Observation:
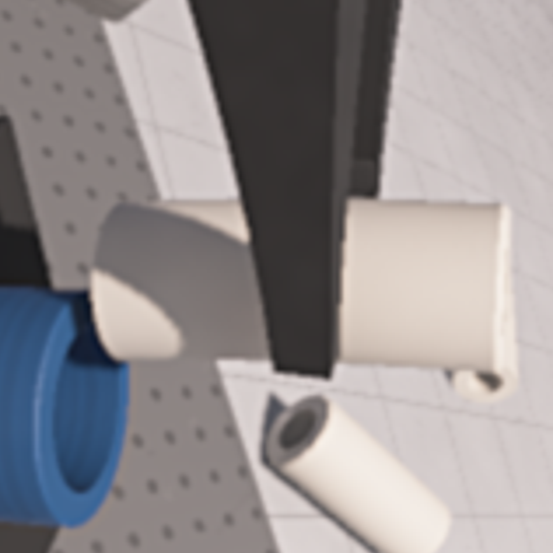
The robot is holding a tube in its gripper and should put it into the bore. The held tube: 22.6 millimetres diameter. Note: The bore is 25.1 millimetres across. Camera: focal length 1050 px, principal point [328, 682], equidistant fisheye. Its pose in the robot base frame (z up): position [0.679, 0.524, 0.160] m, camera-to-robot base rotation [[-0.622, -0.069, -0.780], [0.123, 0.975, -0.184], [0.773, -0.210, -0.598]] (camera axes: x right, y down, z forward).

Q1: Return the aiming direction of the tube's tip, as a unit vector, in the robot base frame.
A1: [0.49, -0.24, -0.84]
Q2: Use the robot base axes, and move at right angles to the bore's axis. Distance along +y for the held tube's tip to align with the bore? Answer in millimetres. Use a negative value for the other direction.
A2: +15
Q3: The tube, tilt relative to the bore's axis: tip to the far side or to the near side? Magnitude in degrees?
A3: far side, 1°
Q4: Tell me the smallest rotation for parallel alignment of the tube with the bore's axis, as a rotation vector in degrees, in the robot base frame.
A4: [-2, -2, 0]
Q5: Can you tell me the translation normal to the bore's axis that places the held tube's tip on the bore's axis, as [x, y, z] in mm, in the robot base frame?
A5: [-6.3, 15.2, -9.2]
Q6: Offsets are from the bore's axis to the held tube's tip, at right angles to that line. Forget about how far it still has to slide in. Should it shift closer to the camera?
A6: No
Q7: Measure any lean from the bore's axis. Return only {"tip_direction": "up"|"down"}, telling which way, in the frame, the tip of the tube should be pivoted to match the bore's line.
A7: {"tip_direction": "up"}
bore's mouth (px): [88, 408]
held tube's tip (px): [124, 280]
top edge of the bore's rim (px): [93, 323]
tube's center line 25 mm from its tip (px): [298, 280]
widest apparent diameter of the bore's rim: 171 px
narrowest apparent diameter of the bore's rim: 65 px
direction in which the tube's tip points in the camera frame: [-0.98, -0.09, 0.17]
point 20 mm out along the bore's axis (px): [220, 418]
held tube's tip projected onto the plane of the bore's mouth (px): [91, 280]
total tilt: 3°
